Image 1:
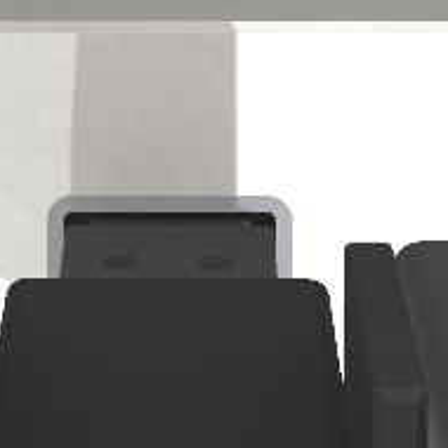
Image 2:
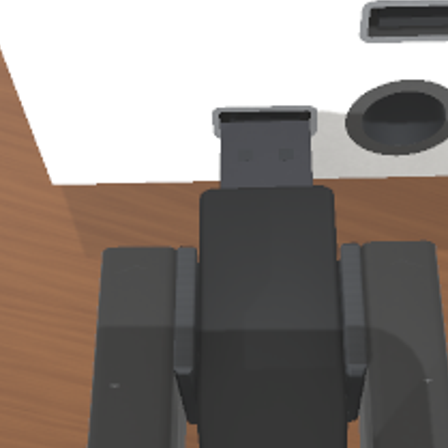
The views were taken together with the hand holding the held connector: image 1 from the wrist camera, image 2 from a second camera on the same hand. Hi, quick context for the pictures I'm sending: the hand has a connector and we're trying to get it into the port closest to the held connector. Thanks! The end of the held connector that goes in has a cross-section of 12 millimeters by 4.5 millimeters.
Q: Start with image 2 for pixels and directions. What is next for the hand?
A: It's lined up and straight, so push it straight in.
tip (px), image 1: (169, 261)
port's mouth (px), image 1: (169, 251)
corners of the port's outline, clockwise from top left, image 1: (63, 211), (275, 211), (275, 290), (64, 290)
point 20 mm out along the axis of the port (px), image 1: (170, 406)
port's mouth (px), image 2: (264, 122)
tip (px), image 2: (265, 130)
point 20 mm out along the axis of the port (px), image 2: (266, 248)
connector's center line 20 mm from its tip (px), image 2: (268, 258)
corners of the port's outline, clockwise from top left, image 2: (218, 112), (310, 109), (309, 132), (220, 135)
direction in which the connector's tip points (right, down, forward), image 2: [-0.02, -0.89, 0.45]
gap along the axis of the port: 1 mm
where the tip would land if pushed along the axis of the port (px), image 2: (265, 122)
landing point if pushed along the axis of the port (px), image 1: (169, 251)
